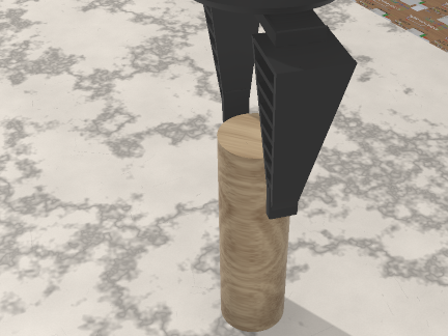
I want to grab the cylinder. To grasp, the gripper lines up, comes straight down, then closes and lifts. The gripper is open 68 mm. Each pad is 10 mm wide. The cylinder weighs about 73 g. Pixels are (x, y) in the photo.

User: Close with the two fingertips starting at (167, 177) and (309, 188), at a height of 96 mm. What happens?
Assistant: It's held firmly, and lifts cleanly.
